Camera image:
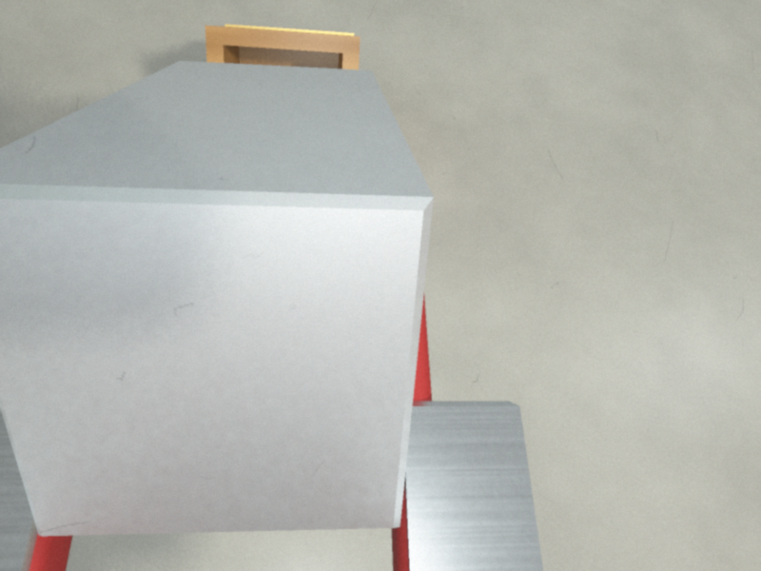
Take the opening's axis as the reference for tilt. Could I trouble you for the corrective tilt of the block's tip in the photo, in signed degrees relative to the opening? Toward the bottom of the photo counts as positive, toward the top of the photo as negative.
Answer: +4°

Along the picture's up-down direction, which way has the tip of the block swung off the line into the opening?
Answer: Upward

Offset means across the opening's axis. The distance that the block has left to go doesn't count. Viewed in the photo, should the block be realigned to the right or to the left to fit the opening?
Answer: Left
